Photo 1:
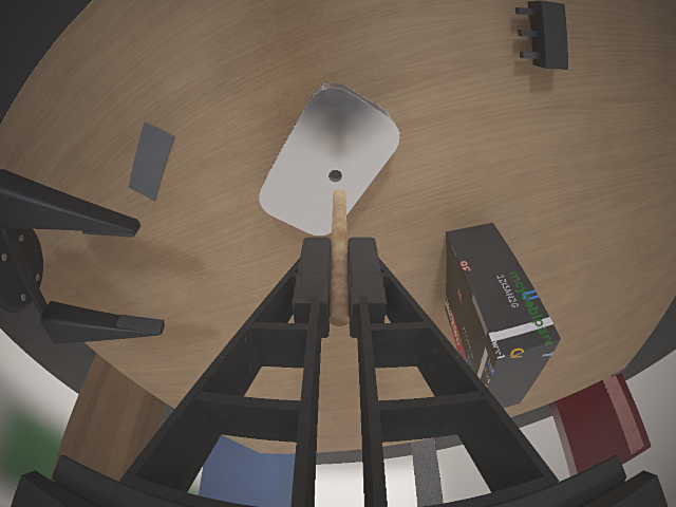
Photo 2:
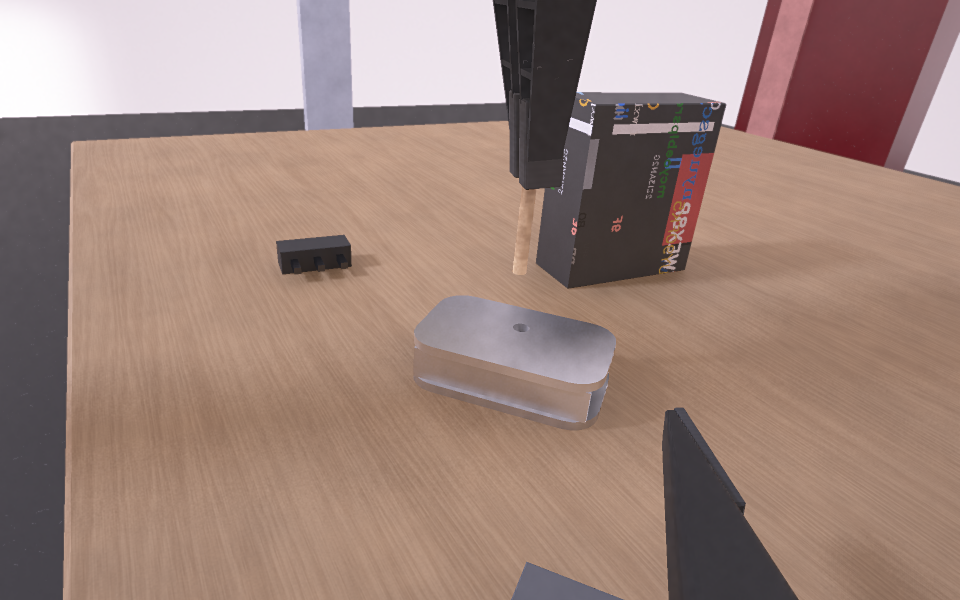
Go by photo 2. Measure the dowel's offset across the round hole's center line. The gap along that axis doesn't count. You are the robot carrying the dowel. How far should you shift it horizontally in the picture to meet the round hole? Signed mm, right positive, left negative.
+3.1 mm
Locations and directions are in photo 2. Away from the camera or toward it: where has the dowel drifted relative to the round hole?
Away from it
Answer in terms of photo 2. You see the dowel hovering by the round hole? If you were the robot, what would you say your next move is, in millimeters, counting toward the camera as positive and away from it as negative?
+0.8 mm
